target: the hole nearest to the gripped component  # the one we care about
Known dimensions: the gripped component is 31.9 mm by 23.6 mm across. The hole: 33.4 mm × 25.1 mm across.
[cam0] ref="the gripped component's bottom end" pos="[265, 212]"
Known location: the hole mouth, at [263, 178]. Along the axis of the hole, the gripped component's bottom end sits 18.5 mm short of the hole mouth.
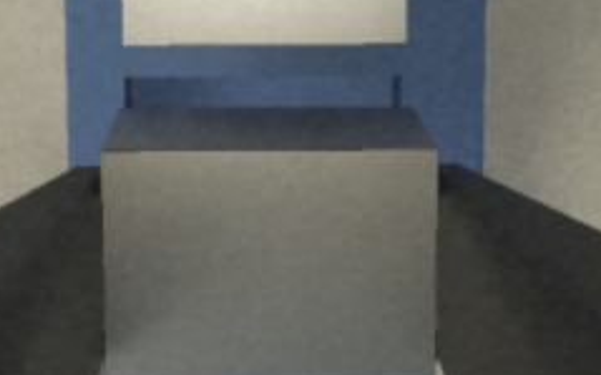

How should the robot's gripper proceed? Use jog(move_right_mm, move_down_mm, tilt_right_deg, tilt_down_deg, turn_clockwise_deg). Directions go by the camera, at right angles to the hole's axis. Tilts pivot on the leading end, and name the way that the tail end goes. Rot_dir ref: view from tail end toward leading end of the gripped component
jog(0.0, 0.1, 0, 0, 0)
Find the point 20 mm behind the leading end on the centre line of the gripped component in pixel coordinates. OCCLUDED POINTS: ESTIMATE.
[269, 259]
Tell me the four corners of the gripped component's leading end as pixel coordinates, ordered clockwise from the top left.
[119, 107], [411, 106], [409, 315], [123, 316]
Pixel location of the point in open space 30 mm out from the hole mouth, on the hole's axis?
[267, 239]
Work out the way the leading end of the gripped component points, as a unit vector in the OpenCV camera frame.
[0.01, -0.15, 0.99]
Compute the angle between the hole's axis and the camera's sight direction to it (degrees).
12°
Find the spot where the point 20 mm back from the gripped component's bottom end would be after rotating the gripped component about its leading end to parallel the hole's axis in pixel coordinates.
[269, 259]
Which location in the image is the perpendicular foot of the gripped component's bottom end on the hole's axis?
[265, 213]
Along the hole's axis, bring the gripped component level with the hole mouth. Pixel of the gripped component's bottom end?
[263, 177]
